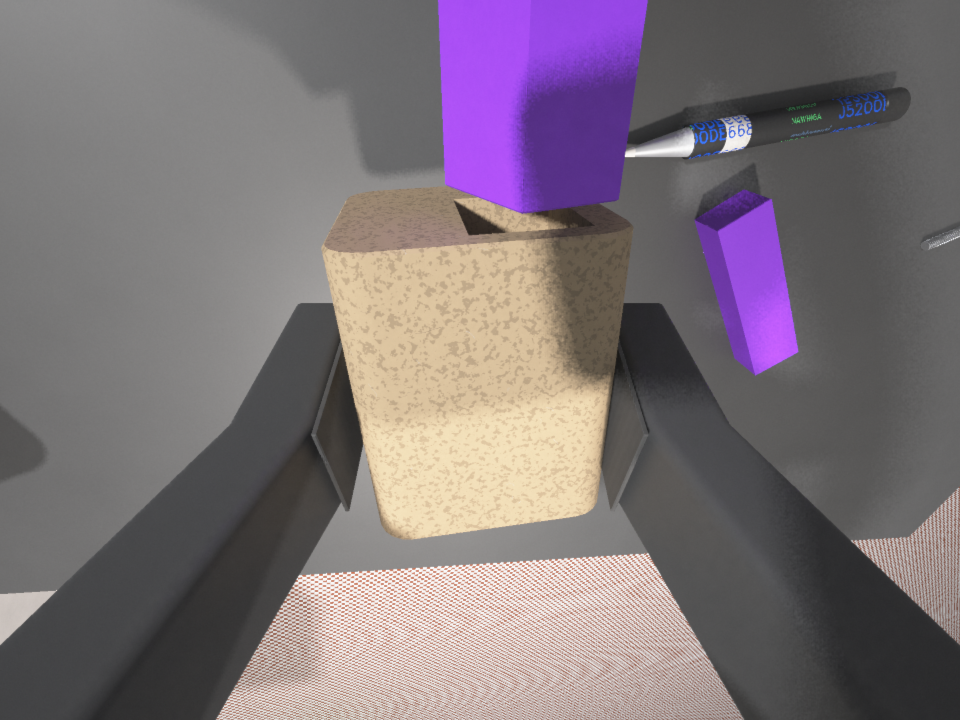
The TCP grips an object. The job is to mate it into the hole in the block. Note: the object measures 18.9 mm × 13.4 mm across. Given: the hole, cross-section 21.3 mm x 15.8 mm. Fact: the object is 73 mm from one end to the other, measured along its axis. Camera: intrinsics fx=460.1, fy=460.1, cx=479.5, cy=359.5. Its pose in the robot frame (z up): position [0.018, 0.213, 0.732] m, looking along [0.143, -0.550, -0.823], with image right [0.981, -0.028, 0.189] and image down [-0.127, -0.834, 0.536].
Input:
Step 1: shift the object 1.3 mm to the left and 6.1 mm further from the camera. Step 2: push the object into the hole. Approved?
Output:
Not yet. Twist the object 21° clockwise, as seen from its rear end. Then make that move, and guide it straight in.

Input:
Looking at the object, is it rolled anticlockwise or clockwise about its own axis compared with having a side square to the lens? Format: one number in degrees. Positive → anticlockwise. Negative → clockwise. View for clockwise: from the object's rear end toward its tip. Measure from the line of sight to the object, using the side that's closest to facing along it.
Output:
34

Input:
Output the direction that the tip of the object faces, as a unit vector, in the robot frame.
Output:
[-0.03, -1.00, 0.04]

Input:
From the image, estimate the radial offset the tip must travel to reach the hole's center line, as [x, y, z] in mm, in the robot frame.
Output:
[0.3, -0.3, -6.2]

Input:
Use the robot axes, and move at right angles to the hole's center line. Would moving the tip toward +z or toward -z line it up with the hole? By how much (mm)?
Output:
-z, 6.2 mm

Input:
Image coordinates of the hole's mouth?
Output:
(515,210)

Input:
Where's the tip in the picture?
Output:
(525,193)

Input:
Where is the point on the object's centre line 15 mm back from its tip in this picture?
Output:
(531,49)

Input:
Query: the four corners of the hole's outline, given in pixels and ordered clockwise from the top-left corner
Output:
(452,199), (549,192), (595,225), (468,235)

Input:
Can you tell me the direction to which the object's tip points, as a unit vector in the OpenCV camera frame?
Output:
[0.00, 0.86, 0.51]

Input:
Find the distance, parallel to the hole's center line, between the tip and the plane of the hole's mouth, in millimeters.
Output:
3.6 mm

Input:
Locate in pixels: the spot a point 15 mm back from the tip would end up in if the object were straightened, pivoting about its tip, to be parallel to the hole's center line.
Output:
(527,50)
